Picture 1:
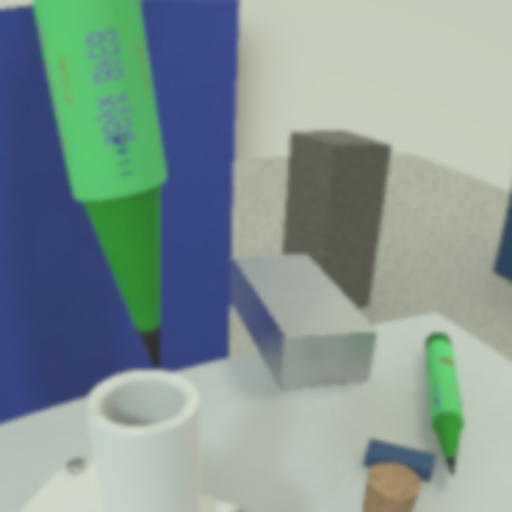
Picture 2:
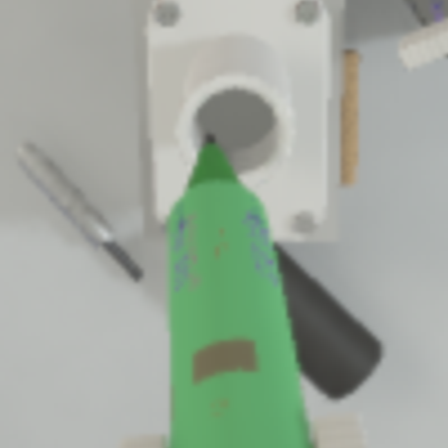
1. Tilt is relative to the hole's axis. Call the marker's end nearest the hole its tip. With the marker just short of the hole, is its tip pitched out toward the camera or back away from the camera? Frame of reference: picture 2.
Out toward the camera

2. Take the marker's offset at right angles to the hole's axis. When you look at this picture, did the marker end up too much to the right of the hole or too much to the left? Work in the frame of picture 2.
left

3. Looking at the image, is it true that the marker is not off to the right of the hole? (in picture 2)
Yes

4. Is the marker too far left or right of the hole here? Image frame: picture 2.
left

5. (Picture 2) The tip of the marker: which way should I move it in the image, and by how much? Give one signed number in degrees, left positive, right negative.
-5°

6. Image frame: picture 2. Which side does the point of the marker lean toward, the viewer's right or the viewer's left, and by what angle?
The viewer's left, 5°
